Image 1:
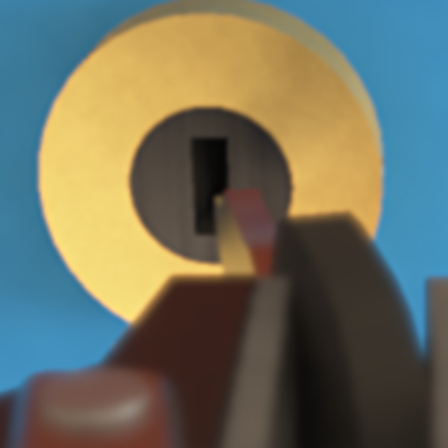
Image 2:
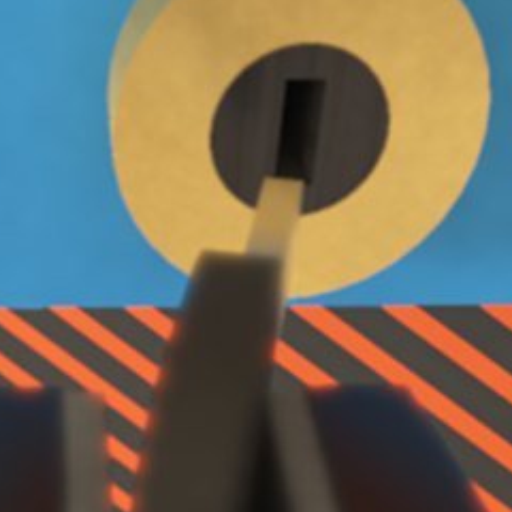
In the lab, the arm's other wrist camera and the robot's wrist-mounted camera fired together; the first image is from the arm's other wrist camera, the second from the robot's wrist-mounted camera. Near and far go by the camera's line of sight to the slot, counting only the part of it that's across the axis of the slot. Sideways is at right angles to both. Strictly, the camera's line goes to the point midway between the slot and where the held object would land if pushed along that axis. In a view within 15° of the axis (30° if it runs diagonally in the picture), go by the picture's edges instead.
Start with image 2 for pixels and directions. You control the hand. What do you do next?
Tilt the grasped key's back end 11° to the right and 9° away from the viewer, pivoting on its leading end. Move the grasped key 3.2 mm to the right. Then push it straight in.
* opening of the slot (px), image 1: [211, 187]
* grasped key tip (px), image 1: [231, 210]
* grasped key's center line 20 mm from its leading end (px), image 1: [277, 315]
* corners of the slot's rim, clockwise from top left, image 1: [189, 137], [227, 137], [231, 235], [195, 235]
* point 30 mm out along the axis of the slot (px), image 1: [166, 315]
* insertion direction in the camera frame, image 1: [0.00, -0.42, 0.91]
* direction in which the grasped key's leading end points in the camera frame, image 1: [-0.24, -0.46, 0.85]
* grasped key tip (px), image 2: [281, 218]
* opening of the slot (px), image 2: [299, 133]
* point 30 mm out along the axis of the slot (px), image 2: [373, 339]
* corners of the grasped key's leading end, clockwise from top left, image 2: [265, 200], [301, 204], [297, 235], [261, 232]
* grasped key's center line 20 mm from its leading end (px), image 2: [250, 350]
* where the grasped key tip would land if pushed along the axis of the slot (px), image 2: [261, 151]
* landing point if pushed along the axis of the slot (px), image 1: [243, 170]

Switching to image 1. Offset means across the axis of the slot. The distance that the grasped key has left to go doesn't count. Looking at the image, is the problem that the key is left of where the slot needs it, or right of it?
It's right of it.
